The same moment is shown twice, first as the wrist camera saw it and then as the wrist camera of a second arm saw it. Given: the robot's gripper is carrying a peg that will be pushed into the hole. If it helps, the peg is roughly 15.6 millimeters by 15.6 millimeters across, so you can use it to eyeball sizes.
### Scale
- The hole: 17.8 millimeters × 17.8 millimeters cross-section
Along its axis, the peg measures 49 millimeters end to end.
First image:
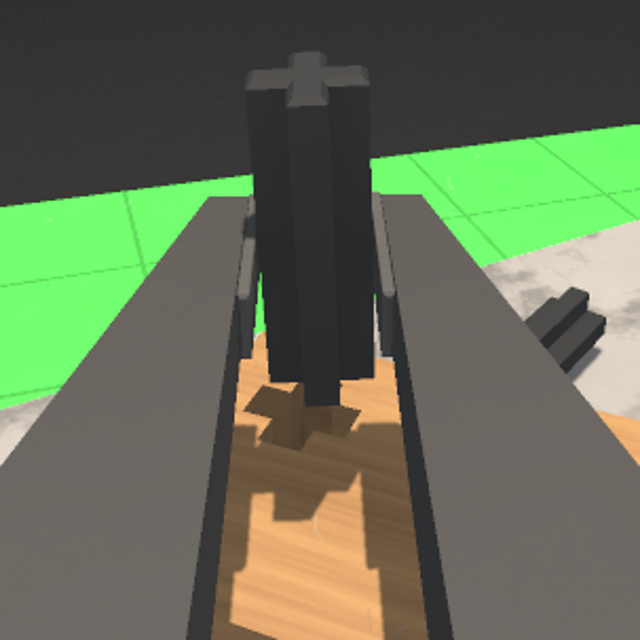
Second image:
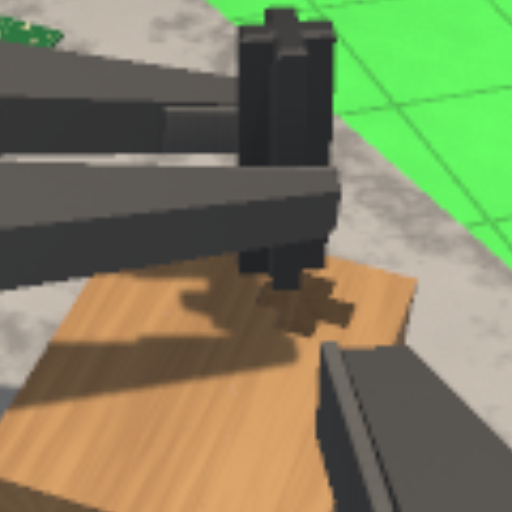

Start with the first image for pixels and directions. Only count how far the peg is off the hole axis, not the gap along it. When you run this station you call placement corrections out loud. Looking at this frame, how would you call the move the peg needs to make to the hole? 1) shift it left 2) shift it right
1

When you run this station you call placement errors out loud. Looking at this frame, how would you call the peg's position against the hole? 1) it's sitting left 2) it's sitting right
2

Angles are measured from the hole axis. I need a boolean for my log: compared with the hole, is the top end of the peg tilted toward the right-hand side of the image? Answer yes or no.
no

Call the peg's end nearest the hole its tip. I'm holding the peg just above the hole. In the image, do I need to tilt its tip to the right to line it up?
No

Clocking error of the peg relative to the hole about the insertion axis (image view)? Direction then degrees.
CCW 24 deg

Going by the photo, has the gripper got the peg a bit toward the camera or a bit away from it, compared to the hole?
A bit toward the camera, 6 mm.

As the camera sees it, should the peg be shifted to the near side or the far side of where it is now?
the far side

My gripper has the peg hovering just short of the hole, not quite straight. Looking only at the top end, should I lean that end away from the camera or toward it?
Away from the camera.

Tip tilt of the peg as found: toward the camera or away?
As found, the tip is tilted 5° away from the camera.

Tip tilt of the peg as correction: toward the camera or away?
As correction, the tip should be tilted 5° toward the camera.
